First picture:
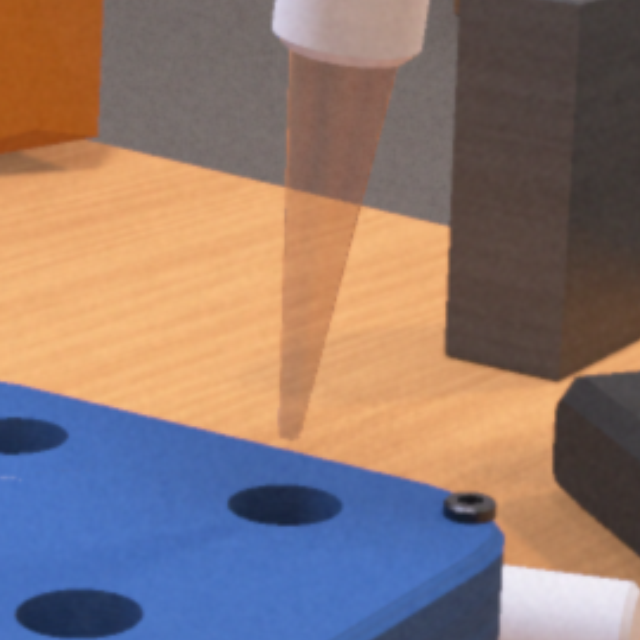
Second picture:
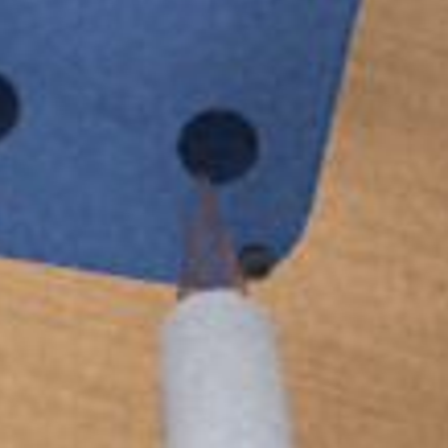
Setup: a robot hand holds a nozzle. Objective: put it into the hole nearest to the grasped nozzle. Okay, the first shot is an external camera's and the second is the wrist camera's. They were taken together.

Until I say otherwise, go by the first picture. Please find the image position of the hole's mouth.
(284, 504)
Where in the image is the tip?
(288, 436)
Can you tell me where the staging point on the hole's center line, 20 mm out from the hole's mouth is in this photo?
(291, 273)
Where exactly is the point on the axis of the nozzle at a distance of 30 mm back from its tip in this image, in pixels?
(340, 82)
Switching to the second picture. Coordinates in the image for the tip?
(200, 178)
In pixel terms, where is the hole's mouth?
(218, 146)
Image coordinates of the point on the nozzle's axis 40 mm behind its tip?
(220, 379)
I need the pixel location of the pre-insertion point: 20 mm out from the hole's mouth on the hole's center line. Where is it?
(227, 213)
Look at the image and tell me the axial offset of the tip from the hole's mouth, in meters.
0.007 m
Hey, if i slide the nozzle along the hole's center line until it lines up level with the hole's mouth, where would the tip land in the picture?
(197, 155)
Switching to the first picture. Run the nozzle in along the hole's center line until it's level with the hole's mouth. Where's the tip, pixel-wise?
(286, 516)
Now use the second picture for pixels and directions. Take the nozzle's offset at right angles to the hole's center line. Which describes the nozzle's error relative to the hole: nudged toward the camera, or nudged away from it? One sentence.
It's nudged away from the camera.
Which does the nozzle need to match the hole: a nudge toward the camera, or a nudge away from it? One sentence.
It needs a nudge toward the camera.
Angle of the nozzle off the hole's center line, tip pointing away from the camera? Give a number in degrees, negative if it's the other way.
-6
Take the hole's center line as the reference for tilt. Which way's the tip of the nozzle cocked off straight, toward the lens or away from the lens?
Toward
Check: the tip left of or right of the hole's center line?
Left
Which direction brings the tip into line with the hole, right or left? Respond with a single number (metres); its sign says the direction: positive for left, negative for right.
-0.003
